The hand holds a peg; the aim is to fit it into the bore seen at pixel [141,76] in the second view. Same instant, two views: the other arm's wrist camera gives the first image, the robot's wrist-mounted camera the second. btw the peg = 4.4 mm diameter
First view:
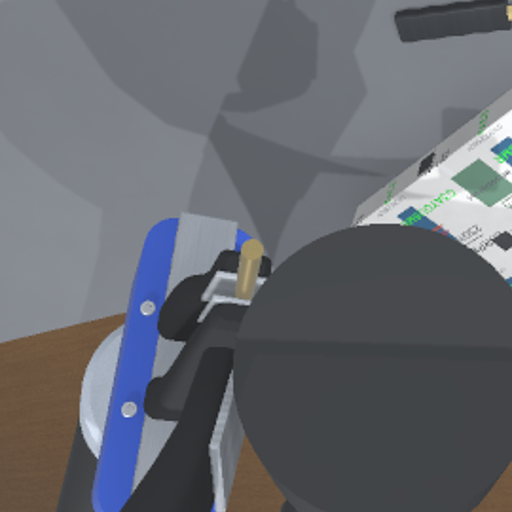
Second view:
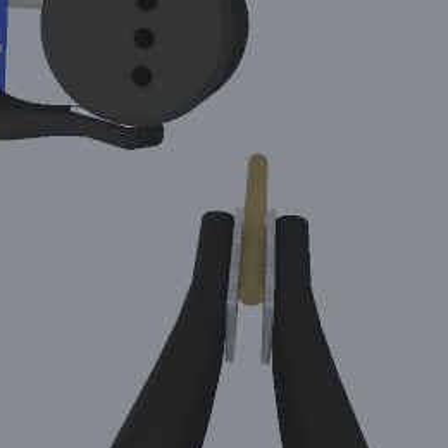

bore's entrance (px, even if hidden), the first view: x=326, y=391
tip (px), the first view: x=252, y=249
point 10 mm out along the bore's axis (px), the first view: x=329, y=405
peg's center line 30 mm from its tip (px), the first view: x=244, y=290
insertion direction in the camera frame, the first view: [0.01, -0.50, -0.86]
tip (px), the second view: x=258, y=162
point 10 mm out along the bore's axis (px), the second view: x=128, y=82
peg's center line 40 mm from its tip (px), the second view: x=252, y=265
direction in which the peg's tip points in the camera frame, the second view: [0.03, -0.31, 0.95]
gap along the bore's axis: 0.0007 m
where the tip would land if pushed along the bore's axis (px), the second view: x=258, y=161
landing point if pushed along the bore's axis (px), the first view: x=251, y=247

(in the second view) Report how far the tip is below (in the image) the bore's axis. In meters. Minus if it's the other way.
0.0189

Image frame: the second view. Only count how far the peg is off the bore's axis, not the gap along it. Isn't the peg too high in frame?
No

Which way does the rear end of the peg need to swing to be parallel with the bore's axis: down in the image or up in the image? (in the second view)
up

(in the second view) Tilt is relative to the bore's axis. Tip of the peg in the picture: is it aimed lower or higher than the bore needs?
higher

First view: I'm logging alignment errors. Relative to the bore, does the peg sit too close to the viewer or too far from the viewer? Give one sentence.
It sits too far from the viewer.
